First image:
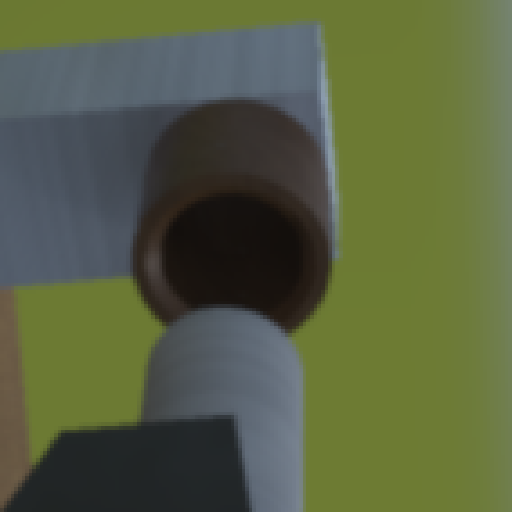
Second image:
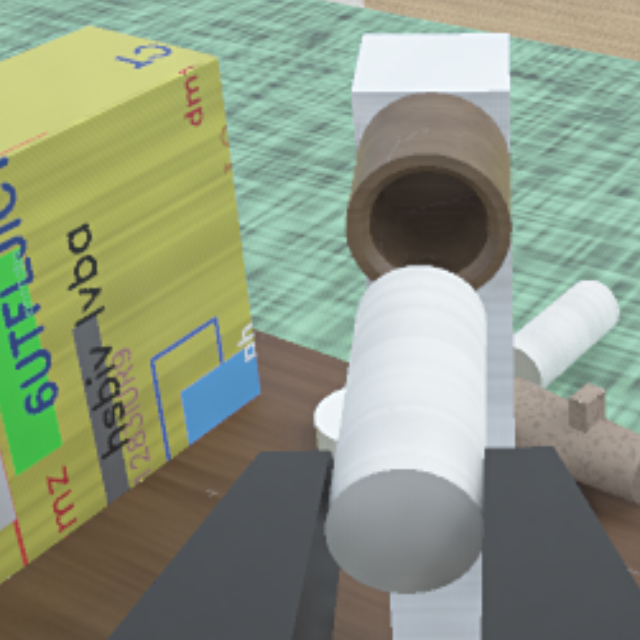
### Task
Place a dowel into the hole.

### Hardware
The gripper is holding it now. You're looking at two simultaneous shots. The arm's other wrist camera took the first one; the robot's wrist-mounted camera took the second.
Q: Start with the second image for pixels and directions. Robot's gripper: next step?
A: It's lined up and straight, so push it straight in.
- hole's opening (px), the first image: (231, 264)
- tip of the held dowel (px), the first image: (224, 376)
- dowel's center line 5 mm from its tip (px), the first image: (222, 405)
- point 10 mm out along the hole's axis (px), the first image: (227, 312)
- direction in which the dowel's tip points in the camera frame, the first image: [-0.02, -0.54, 0.84]
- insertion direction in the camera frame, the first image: [-0.02, -0.54, 0.84]
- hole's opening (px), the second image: (428, 230)
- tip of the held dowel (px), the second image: (421, 323)
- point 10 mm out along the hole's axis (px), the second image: (425, 270)
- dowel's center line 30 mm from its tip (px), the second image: (408, 491)
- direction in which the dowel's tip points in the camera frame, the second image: [-0.04, -0.56, 0.83]
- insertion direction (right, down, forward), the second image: [-0.04, -0.56, 0.83]
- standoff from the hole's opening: 22.0 mm
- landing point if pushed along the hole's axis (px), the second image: (428, 229)
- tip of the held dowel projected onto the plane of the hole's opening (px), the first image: (233, 264)
